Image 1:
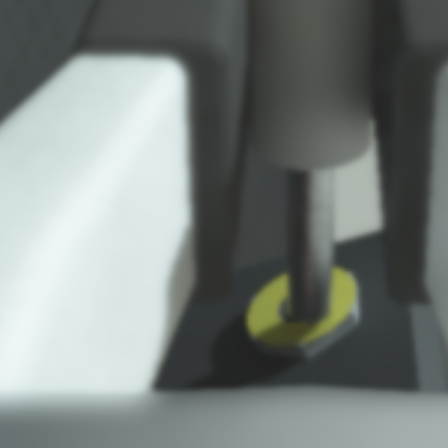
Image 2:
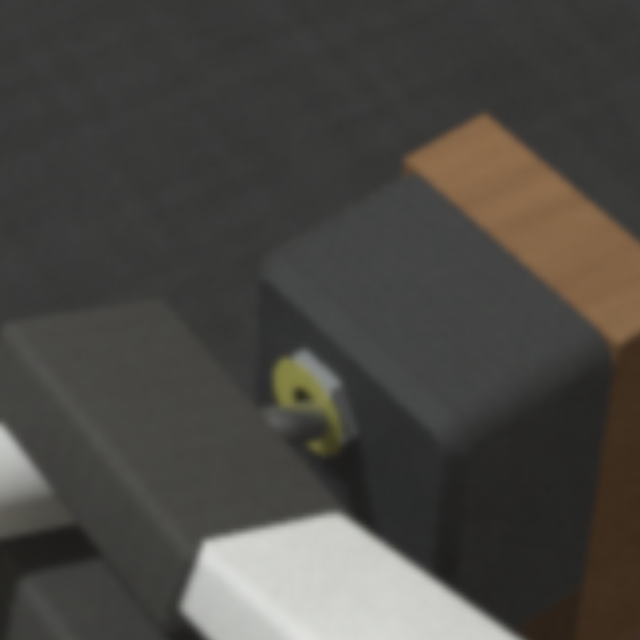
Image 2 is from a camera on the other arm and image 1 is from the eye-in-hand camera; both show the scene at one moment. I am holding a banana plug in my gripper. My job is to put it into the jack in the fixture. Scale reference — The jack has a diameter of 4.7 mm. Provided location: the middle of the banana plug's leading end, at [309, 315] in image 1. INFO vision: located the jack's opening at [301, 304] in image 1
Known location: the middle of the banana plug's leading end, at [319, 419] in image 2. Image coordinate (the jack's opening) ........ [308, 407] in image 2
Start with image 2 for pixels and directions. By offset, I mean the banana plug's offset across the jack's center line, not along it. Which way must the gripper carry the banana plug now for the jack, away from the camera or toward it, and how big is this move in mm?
Away from the camera, 2.2 mm.
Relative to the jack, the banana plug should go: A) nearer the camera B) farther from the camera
B
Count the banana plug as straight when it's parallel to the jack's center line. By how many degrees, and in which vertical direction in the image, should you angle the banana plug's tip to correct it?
16° up
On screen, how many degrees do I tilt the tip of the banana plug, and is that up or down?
16°, up
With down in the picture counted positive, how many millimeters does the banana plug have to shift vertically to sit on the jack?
-1.6 mm
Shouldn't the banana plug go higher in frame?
Yes
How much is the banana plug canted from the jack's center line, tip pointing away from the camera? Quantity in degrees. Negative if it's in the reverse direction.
+14
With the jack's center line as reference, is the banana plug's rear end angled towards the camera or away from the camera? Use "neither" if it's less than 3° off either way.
Towards
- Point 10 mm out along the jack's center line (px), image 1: [262, 224]
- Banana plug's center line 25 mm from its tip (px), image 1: [312, 63]
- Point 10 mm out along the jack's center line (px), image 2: [227, 455]
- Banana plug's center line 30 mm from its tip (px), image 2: [67, 468]
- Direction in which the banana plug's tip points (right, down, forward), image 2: [0.79, -0.12, 0.60]
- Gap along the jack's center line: 0.6 mm
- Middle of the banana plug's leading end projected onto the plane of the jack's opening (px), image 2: [324, 416]
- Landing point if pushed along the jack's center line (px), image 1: [311, 320]
